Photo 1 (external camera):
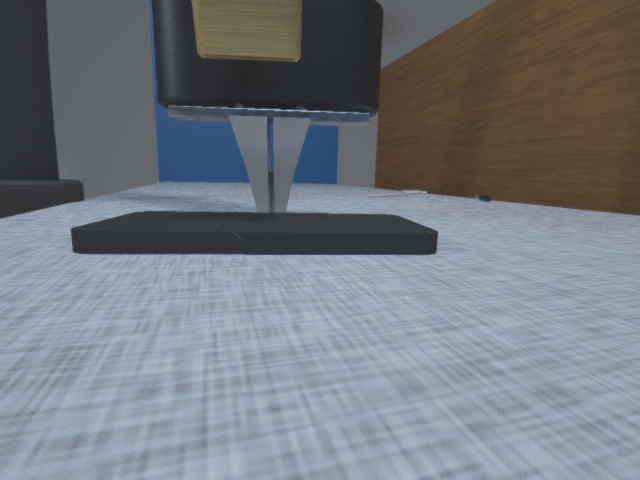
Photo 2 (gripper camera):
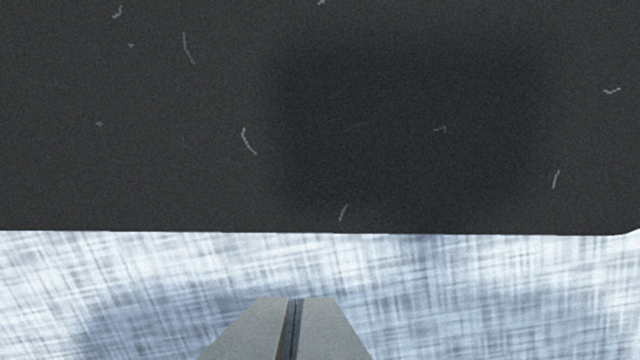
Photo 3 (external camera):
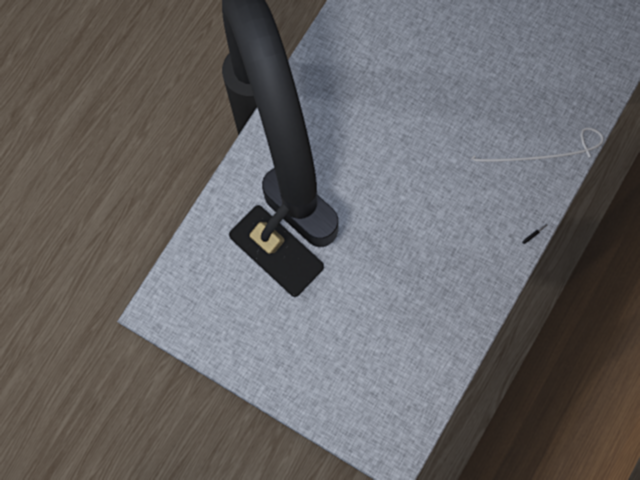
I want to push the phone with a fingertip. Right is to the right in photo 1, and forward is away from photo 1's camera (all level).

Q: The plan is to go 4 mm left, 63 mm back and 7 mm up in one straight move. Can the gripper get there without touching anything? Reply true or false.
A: false
